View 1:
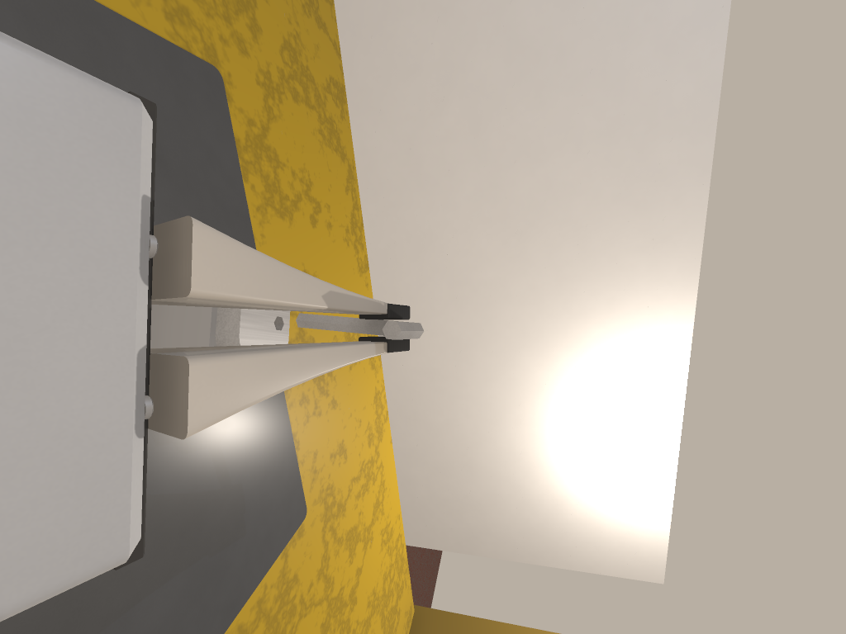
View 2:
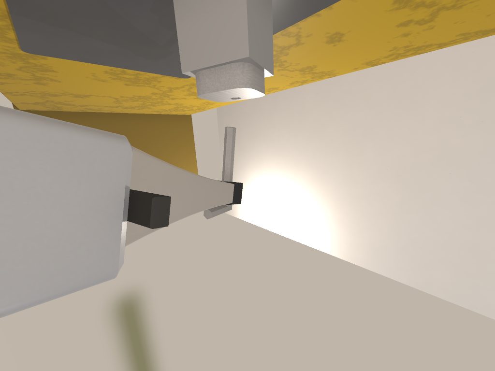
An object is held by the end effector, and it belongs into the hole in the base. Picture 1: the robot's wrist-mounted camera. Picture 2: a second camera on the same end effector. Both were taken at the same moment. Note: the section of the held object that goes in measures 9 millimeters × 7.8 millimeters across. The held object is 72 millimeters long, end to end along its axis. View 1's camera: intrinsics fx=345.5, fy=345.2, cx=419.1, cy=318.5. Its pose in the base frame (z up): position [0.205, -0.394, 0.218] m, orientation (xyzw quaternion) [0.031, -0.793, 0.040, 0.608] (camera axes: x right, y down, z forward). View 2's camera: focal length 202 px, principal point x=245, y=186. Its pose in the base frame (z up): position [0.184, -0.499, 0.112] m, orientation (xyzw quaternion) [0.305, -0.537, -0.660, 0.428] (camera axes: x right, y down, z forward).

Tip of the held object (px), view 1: x=300, y=320
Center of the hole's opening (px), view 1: x=279, y=323
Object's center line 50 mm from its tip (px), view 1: x=380, y=327
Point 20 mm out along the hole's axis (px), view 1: x=308, y=322
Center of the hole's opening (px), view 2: x=235, y=98
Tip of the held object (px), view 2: x=230, y=127
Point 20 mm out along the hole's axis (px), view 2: x=237, y=123
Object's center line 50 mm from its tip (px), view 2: x=226, y=187
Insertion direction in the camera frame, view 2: [-0.06, -0.97, -0.24]
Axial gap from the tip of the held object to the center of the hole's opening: 23.2 mm
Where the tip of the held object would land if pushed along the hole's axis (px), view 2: x=228, y=96
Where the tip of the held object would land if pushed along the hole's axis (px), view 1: x=265, y=321
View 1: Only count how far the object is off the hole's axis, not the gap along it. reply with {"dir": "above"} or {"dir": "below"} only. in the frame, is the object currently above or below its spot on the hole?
{"dir": "above"}
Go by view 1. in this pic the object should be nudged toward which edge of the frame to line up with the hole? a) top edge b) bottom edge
b
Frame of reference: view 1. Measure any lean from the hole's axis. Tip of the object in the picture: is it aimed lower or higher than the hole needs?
higher
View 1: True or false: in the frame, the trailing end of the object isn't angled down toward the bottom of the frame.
False
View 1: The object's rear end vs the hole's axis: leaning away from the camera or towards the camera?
Towards
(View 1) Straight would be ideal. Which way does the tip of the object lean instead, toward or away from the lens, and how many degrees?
Away from the lens, 6°
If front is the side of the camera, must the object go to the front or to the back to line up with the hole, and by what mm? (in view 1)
To the back, 12.2 mm.
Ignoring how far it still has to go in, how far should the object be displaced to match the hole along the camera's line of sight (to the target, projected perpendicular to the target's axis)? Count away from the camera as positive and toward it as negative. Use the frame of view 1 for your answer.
+12.2 mm
